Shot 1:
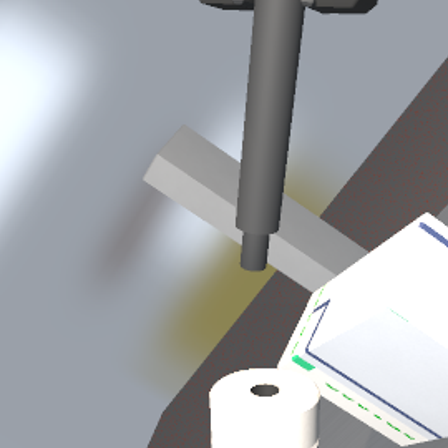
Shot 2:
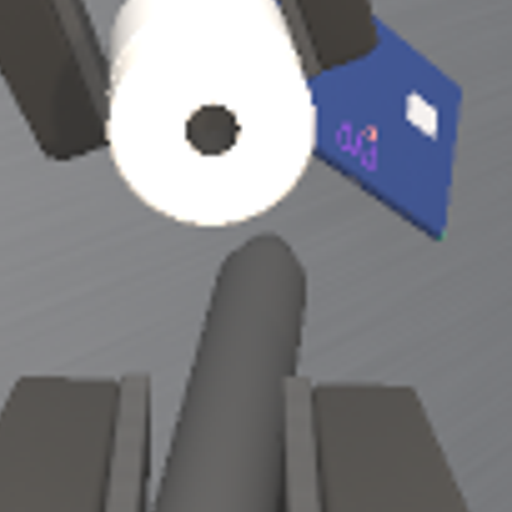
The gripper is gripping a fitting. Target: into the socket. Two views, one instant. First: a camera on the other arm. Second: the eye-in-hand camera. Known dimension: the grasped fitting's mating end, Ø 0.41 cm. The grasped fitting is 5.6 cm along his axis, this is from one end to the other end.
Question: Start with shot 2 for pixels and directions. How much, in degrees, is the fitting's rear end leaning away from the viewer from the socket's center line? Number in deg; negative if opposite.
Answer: -6
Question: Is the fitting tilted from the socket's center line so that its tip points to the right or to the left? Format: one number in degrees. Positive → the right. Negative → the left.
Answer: 7
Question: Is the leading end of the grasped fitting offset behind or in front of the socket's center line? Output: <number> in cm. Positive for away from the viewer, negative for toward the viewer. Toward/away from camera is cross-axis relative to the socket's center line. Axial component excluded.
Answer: 0.43
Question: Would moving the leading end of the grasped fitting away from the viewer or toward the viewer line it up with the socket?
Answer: Toward
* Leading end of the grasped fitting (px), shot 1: [253, 266]
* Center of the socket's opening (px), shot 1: [265, 390]
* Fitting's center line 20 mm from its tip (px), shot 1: [266, 136]
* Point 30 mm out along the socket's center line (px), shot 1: [264, 201]
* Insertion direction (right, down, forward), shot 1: [0.00, 0.94, 0.34]
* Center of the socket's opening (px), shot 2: [212, 130]
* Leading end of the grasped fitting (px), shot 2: [267, 258]
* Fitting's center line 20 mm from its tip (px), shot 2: [248, 352]
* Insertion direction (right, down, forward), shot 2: [-0.06, -0.25, 0.97]
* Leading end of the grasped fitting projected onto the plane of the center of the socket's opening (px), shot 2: [250, 172]
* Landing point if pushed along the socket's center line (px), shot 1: [254, 377]
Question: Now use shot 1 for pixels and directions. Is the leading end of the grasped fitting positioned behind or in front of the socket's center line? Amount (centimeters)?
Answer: Behind, 0.47 cm
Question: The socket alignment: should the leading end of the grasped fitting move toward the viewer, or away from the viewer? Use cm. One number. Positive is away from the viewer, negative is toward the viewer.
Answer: -0.47
